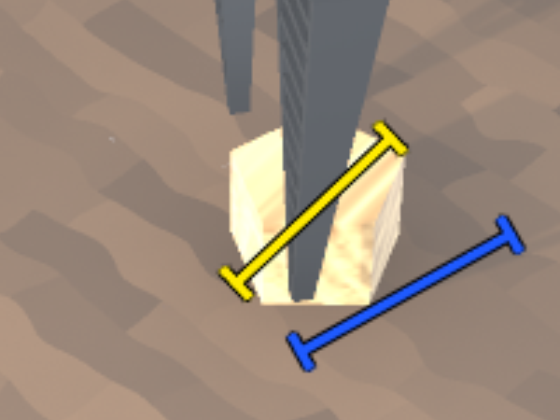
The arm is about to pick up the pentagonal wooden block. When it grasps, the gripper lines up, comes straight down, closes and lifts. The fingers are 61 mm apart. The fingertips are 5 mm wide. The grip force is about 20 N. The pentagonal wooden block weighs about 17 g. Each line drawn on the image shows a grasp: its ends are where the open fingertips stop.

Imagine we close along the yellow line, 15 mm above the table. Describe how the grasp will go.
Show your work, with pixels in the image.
Open fingertips: (236, 283) and (390, 138)
Way in: clear.
The fingers overlap it by 11 mm from their tips.
Width at the pads: 37 mm
Once gripped, the pads press on it head-on.
Weight: about 17 g
Center of mass: (316, 212), 2 mm horizontally from the middle of where it's gripped
The pads can hold that.
Answer: It's held firmly, and lifts cleanly.
